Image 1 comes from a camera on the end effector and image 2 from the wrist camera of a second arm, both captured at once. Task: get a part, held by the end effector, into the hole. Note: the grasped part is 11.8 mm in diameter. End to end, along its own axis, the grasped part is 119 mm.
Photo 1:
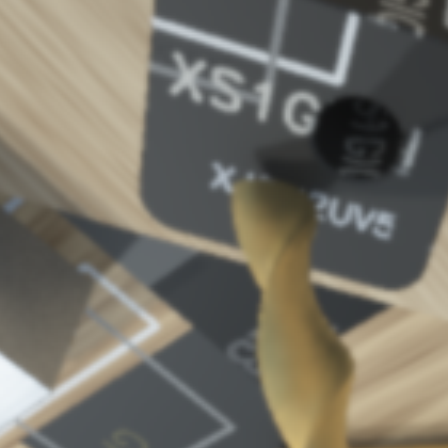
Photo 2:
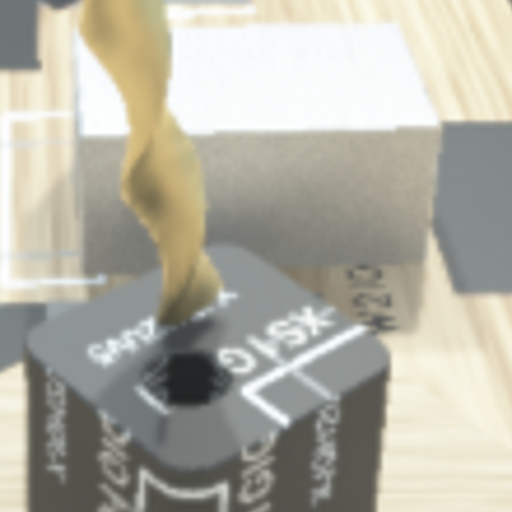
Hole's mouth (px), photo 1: [357, 141]
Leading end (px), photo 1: [273, 197]
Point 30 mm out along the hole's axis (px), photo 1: [327, 286]
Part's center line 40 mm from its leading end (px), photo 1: [315, 403]
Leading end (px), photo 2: [189, 303]
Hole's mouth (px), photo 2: [187, 376]
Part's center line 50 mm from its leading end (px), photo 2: [131, 56]
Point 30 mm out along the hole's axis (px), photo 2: [193, 201]
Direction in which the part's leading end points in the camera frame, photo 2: [0.12, 0.74, 0.66]
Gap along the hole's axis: 2 mm
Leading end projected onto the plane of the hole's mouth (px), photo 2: [189, 316]
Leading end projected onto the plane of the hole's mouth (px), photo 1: [275, 186]
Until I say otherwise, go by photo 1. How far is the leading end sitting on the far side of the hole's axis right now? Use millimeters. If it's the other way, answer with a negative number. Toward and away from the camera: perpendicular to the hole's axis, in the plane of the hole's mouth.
11
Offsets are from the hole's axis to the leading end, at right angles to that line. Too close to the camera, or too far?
Too far.
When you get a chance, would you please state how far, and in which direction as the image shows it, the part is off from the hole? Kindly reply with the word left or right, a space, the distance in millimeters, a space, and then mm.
left 9 mm
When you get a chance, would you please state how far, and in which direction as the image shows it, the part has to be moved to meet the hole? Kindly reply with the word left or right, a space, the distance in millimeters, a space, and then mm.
right 9 mm
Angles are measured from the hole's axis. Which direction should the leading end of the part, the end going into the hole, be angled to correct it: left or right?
right
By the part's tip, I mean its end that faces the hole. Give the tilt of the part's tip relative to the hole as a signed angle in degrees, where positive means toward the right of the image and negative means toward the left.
-16°
